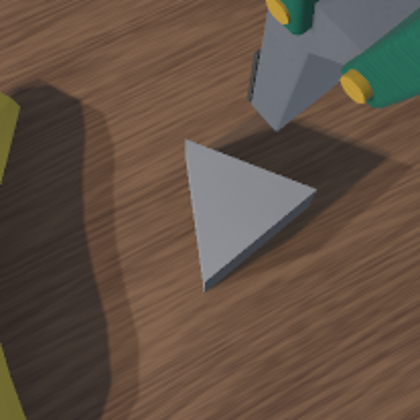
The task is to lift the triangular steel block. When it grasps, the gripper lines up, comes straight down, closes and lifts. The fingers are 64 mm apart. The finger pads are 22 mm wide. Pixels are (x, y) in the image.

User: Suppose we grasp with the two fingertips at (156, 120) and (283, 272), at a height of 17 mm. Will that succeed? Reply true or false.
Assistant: true
